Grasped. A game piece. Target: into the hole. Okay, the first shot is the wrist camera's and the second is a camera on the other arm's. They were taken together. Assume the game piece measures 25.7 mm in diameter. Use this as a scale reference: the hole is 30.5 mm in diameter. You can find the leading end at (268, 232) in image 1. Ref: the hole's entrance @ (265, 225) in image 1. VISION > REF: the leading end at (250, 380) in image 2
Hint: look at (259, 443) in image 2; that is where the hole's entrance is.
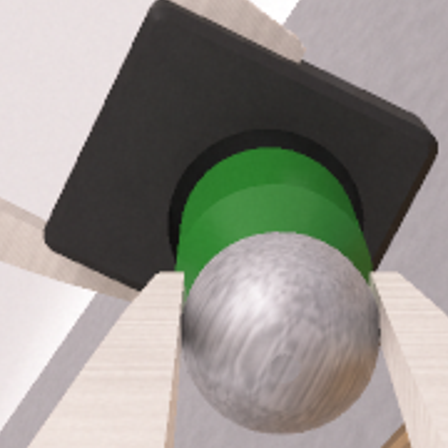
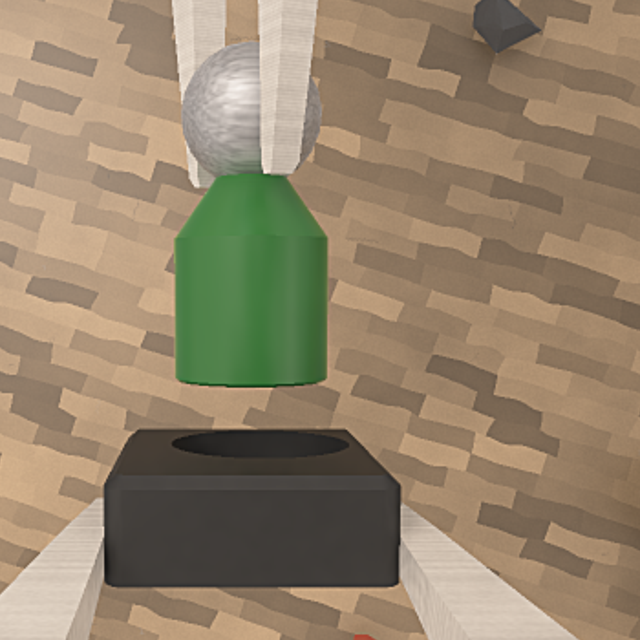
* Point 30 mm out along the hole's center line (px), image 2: (260, 266)
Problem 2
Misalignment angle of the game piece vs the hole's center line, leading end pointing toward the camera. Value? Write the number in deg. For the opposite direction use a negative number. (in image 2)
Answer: 0
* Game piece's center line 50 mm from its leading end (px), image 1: (282, 352)
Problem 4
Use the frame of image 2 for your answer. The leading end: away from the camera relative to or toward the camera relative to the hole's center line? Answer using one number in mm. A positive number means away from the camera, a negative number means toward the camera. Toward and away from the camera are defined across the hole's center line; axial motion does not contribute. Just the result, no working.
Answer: -0.9
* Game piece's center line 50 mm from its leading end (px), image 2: (251, 75)
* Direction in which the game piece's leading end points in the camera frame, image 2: [0.00, 0.99, 0.12]
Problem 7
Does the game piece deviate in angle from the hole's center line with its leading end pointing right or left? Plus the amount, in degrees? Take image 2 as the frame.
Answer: 0°
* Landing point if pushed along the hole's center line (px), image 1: (265, 213)
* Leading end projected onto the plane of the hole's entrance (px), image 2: (250, 443)
